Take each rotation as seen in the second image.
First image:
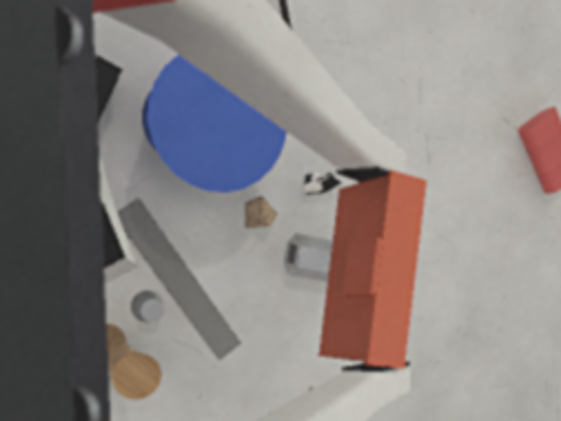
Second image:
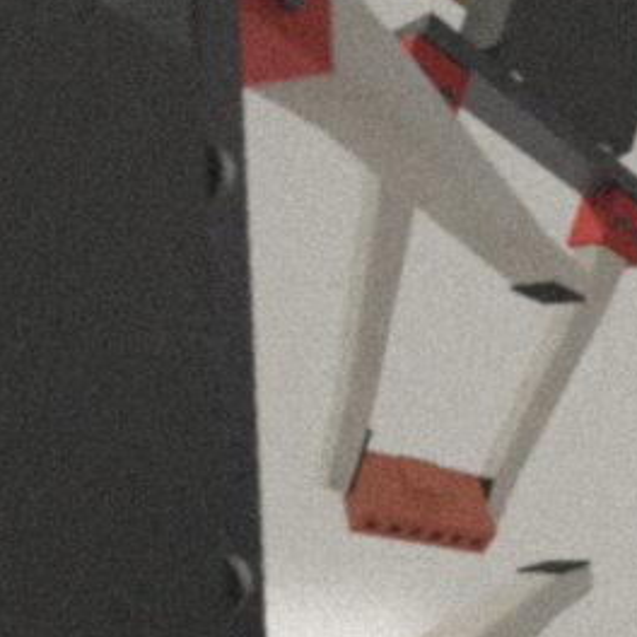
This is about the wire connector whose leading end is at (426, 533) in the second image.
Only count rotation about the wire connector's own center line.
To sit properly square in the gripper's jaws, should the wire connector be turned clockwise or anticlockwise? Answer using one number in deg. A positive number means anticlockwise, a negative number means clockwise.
-9
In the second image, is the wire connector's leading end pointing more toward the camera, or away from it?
toward
